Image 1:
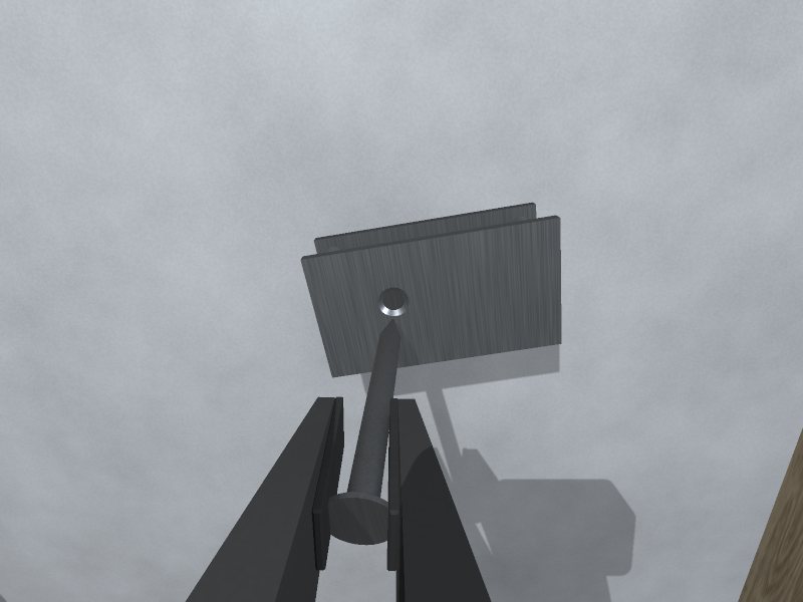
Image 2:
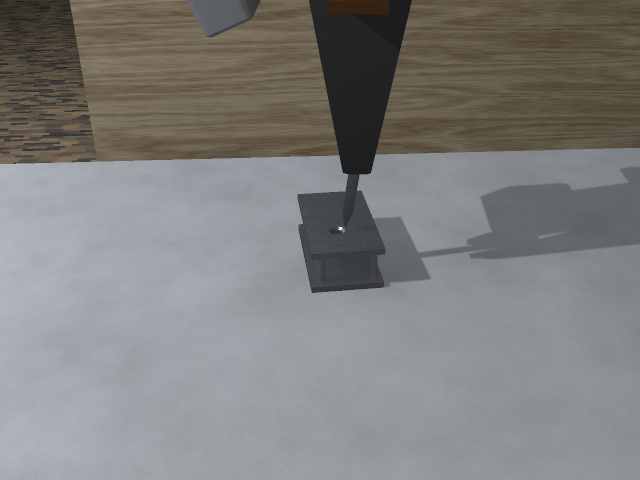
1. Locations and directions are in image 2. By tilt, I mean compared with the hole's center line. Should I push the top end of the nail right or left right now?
Left

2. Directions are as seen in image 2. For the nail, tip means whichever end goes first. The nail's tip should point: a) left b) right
b

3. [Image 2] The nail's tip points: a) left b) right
a

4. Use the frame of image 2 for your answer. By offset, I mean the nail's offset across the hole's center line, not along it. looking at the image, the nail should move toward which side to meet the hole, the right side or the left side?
the left side

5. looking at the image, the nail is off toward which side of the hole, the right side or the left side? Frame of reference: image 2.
the right side

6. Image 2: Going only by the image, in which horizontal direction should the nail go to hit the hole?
Leftward

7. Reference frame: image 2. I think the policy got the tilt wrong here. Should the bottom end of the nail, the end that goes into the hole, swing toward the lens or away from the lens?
toward

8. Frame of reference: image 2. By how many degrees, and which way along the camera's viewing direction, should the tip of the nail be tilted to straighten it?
5° toward the camera
